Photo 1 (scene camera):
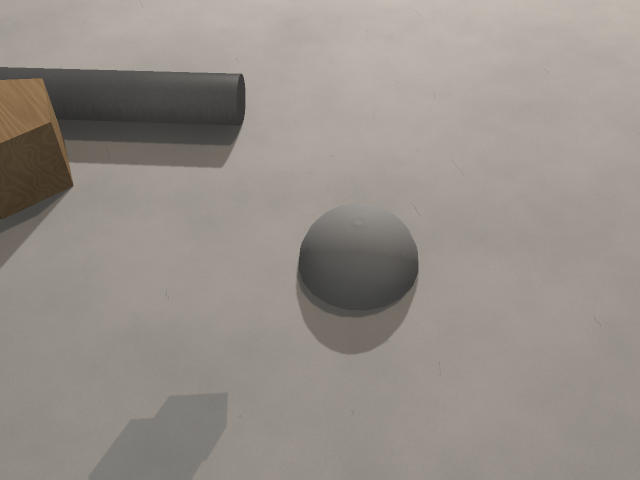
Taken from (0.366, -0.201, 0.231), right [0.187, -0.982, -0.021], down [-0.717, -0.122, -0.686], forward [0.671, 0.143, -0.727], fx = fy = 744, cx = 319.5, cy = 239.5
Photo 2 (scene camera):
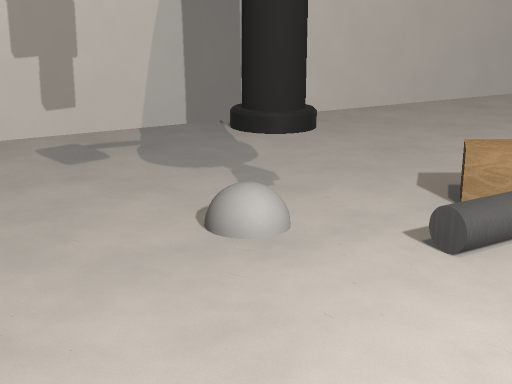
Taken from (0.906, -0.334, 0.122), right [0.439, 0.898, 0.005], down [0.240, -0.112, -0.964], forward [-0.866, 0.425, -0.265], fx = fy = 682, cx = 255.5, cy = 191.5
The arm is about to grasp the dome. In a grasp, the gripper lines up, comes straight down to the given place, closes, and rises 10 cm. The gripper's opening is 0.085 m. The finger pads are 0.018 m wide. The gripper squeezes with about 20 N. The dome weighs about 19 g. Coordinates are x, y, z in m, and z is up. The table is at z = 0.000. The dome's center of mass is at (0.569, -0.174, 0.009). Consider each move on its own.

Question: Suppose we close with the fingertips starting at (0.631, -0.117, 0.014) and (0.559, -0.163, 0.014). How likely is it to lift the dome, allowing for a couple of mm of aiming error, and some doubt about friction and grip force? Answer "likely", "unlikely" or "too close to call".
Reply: unlikely

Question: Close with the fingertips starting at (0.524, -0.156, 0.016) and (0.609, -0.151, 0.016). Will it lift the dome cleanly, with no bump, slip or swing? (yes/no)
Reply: no
